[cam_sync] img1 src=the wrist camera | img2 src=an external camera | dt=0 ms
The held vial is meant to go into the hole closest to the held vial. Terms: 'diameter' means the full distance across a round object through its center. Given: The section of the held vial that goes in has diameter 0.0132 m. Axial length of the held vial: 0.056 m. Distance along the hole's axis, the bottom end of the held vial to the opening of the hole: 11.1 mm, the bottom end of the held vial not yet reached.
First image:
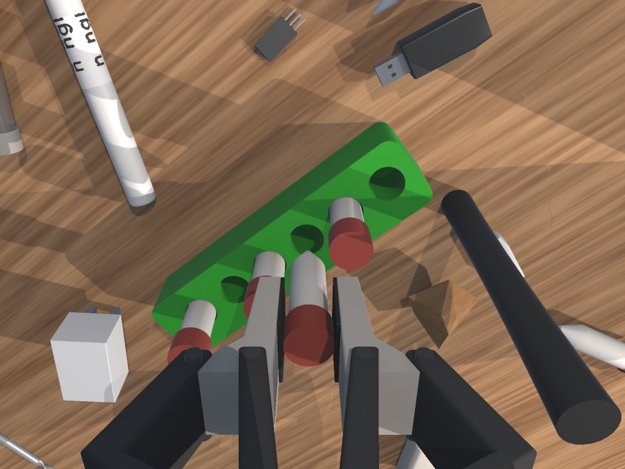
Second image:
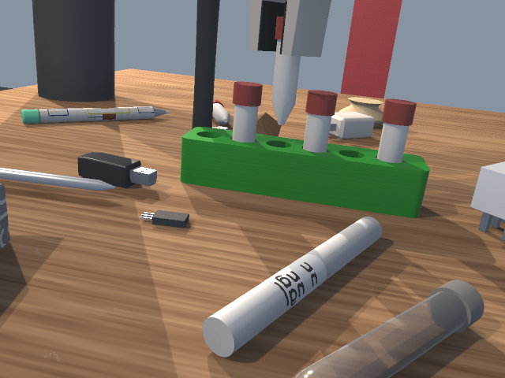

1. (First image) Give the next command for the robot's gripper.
It's lined up and straight, so push it straight in.
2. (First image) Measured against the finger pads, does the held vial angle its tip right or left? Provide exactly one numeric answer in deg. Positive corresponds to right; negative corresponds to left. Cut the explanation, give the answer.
-0.4
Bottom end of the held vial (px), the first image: (307, 254)
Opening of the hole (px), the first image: (306, 239)
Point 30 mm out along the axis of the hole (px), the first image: (306, 279)
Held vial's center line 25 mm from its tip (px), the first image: (308, 289)
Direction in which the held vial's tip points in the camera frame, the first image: [-0.01, -0.47, 0.88]
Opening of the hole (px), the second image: (278, 144)
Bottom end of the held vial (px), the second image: (281, 124)
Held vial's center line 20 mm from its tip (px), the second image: (284, 88)
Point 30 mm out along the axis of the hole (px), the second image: (284, 90)
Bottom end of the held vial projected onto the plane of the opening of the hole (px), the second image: (278, 143)
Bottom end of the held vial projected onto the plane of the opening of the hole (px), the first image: (307, 240)
